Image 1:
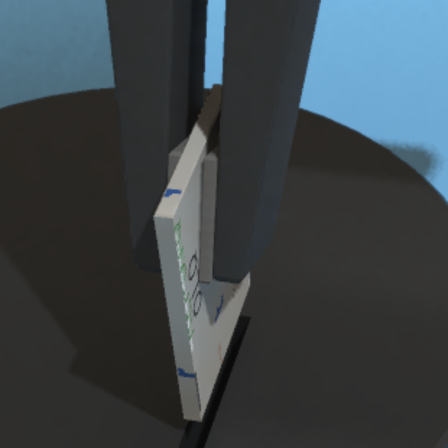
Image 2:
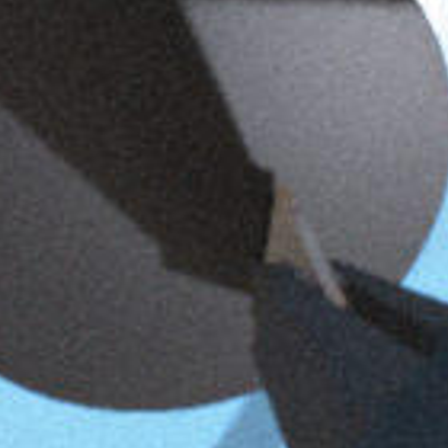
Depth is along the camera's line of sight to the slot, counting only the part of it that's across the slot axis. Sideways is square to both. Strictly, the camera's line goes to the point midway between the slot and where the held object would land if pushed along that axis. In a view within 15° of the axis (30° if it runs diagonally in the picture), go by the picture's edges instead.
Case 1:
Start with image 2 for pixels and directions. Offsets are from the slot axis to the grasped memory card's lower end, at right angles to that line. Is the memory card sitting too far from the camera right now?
No

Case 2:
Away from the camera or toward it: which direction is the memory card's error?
Toward the camera.

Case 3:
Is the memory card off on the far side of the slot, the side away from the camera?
No

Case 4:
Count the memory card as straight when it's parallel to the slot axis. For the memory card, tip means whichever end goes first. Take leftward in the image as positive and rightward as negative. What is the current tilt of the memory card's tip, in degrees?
-1.9°

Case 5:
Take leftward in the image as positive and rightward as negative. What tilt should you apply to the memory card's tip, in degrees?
1.9°

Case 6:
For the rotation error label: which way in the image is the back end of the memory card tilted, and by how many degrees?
Left, 1.9°

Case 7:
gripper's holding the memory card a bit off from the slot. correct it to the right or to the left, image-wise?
to the left
